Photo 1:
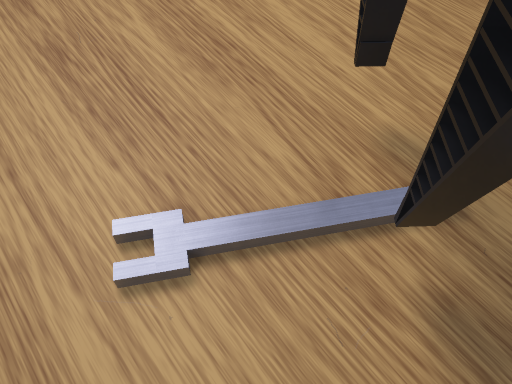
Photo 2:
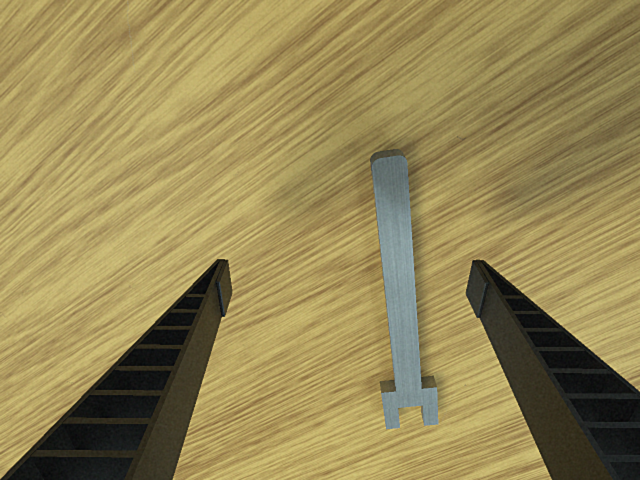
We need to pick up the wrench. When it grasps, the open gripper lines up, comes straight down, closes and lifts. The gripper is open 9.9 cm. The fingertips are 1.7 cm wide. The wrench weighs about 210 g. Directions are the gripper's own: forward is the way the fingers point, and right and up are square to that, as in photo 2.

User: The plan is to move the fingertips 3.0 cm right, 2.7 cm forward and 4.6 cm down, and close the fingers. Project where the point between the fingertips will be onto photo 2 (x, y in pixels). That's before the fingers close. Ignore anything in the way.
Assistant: (400, 318)

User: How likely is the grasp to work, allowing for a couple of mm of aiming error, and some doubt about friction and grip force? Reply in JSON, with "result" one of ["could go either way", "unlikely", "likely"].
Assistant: {"result": "could go either way"}

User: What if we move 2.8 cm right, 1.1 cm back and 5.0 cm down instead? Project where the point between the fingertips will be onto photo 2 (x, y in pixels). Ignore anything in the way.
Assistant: (408, 381)

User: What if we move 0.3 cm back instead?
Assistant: (349, 281)

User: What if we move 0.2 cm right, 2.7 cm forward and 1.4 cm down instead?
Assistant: (349, 268)

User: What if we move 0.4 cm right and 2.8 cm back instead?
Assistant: (363, 321)
